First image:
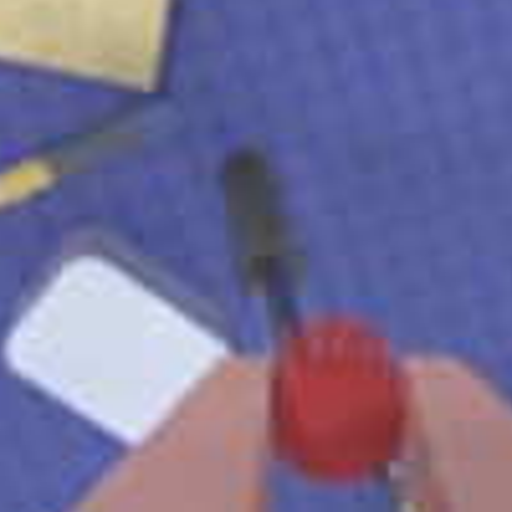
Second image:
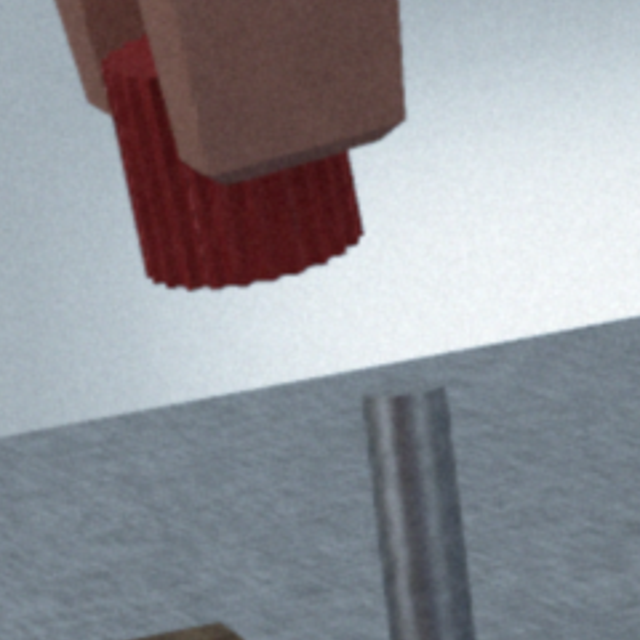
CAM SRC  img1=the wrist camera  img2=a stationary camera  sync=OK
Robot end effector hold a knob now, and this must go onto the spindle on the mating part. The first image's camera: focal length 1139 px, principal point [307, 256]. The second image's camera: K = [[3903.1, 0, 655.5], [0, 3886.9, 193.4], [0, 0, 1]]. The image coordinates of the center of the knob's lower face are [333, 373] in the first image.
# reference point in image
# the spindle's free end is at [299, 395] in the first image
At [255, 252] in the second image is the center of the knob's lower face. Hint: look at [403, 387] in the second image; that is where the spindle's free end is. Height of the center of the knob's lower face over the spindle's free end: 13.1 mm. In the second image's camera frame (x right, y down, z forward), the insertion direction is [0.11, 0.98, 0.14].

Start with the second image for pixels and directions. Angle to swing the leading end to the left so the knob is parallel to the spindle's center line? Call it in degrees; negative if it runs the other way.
4.1

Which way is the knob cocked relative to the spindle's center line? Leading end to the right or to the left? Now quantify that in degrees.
Right, 4.1°

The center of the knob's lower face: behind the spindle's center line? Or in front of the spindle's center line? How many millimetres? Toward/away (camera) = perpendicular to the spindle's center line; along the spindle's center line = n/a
0 mm

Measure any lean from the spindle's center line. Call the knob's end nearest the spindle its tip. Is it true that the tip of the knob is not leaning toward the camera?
Yes

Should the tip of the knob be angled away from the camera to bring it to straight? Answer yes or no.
no
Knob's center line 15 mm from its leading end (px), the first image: [335, 412]
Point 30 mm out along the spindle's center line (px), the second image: [361, 37]
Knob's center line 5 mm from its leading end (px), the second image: [244, 196]
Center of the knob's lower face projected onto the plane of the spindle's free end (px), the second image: [274, 403]
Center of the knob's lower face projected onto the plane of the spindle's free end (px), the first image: [321, 336]
